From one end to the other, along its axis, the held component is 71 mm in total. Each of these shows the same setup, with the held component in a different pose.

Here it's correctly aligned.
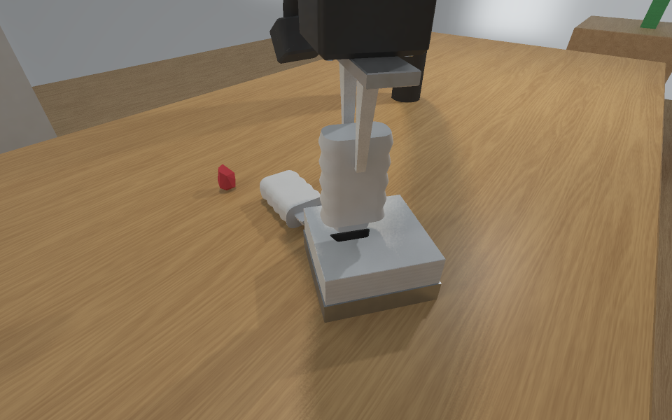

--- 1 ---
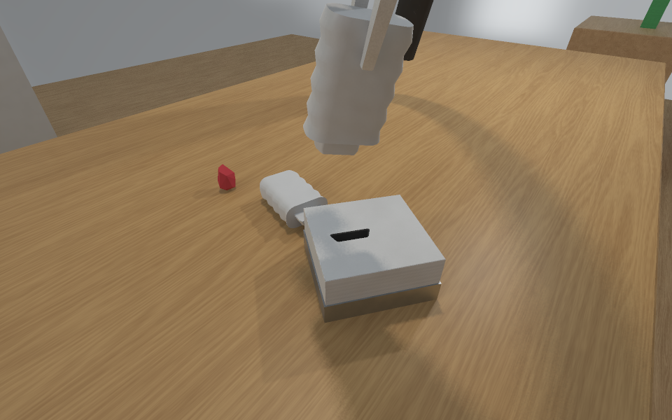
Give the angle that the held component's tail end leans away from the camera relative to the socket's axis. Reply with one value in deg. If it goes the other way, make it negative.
-4
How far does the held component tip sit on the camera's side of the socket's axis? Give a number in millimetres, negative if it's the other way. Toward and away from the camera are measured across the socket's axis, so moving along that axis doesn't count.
4
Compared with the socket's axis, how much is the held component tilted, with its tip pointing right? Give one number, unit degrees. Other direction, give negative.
-11
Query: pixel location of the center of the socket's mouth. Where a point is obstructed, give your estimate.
[351, 235]
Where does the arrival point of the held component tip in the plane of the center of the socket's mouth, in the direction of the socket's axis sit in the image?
[336, 238]
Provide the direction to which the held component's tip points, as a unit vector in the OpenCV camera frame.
[-0.20, 0.73, 0.65]

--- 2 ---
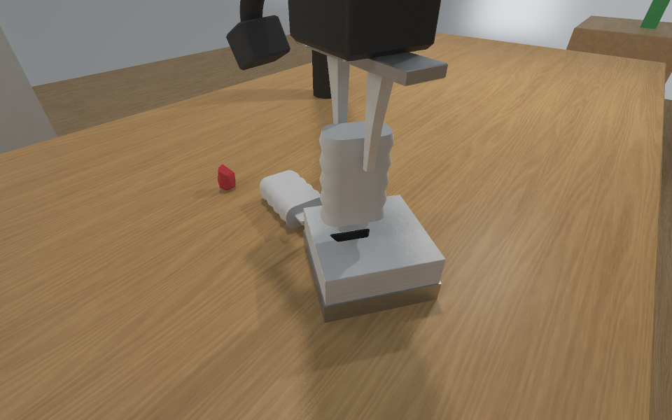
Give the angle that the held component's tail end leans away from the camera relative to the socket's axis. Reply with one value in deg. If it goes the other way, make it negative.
0
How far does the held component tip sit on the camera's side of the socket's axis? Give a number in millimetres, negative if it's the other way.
0
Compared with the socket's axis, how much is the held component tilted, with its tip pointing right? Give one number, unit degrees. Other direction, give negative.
0
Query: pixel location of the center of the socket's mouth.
[351, 235]
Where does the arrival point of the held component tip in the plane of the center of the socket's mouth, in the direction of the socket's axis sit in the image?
[351, 235]
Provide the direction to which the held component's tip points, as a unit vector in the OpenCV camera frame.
[-0.02, 0.80, 0.60]

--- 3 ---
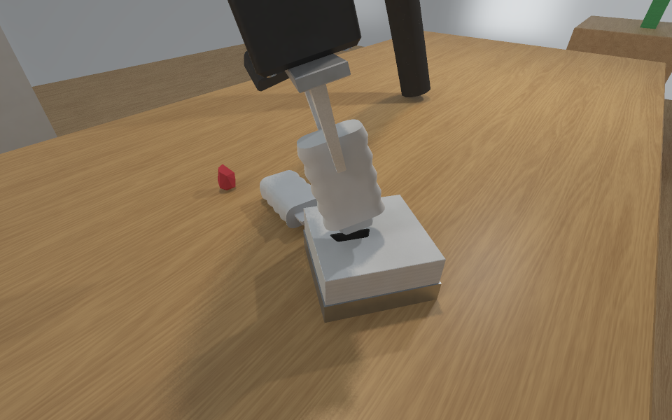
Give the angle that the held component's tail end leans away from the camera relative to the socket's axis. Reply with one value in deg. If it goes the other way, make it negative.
1
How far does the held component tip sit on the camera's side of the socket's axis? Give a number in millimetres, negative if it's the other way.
-1
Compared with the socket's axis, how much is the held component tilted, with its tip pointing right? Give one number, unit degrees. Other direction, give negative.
16
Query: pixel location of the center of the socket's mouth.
[351, 235]
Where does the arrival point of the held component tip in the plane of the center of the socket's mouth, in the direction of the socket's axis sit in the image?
[357, 234]
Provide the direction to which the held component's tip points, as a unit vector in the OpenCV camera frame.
[0.27, 0.79, 0.55]

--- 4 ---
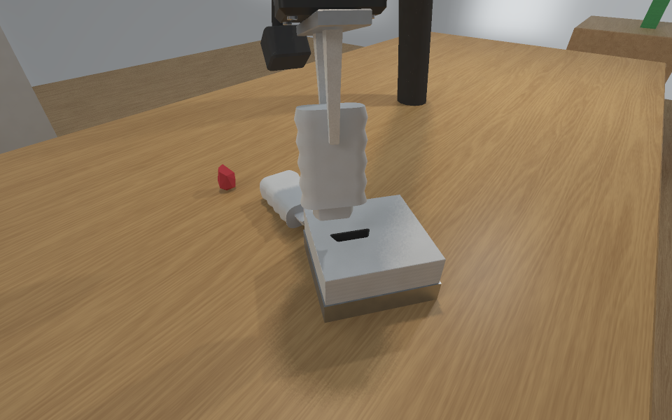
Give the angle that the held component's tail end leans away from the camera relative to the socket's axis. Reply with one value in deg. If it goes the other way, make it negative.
12
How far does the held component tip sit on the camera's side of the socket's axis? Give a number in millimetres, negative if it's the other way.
3
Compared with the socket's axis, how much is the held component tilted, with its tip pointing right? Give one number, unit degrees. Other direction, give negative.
3
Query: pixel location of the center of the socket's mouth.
[351, 235]
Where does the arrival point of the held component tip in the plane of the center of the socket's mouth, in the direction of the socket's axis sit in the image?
[334, 237]
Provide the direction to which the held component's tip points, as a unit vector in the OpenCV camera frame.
[0.03, 0.91, 0.42]

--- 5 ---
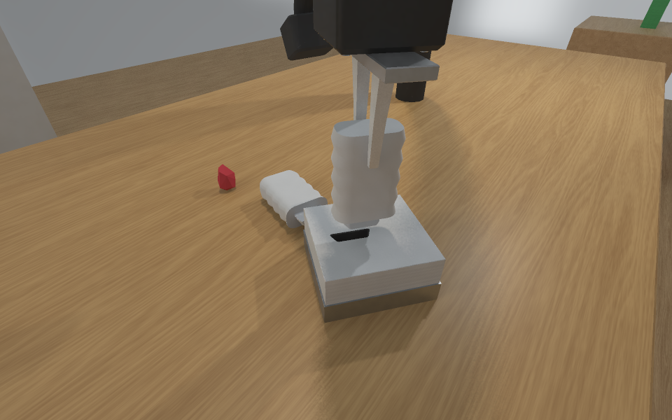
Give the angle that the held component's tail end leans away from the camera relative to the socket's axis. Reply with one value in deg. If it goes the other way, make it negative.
0
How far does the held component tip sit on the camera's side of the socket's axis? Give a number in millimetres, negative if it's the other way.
-2
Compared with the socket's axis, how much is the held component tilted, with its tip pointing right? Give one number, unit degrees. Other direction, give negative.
0
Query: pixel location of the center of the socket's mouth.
[351, 235]
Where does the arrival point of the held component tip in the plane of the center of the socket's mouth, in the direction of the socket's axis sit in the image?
[361, 233]
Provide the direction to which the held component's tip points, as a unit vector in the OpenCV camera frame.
[-0.01, 0.80, 0.60]

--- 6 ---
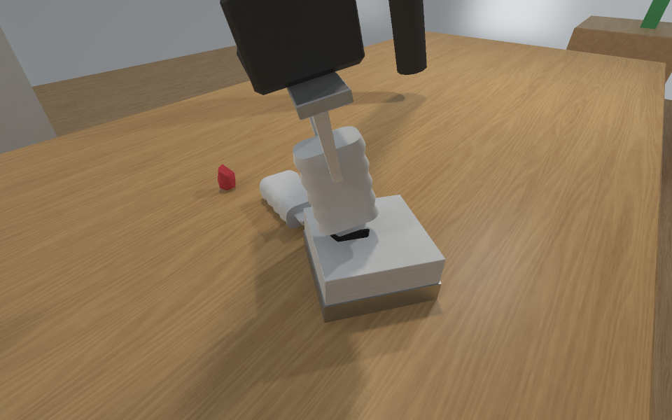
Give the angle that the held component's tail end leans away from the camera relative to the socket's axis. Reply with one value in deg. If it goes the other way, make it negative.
-5
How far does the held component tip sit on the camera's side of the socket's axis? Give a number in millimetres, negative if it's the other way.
-3
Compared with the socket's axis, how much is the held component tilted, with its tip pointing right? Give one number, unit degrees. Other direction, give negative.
13
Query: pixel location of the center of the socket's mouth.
[351, 235]
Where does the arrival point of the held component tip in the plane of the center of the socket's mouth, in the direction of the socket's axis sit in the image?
[350, 232]
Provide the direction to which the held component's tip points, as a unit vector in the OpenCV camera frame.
[0.22, 0.73, 0.64]

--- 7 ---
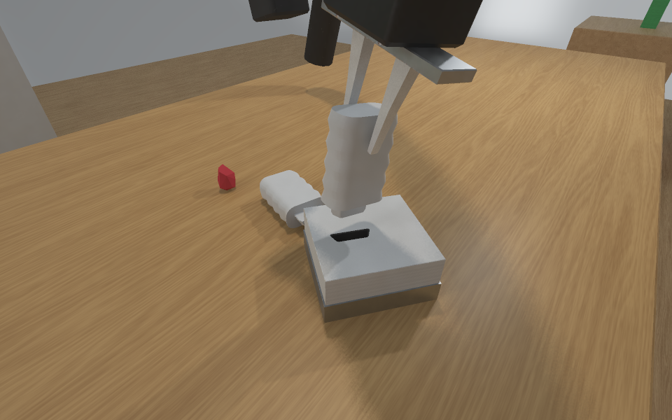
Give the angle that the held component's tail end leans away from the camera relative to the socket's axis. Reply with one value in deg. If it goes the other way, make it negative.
4
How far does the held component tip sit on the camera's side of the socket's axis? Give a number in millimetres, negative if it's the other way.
-5
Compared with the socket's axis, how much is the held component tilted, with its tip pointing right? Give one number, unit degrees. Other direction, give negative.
-5
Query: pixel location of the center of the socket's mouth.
[351, 235]
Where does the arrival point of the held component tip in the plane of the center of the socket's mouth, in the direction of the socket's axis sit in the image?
[349, 230]
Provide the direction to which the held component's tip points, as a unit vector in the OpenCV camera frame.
[-0.10, 0.83, 0.54]
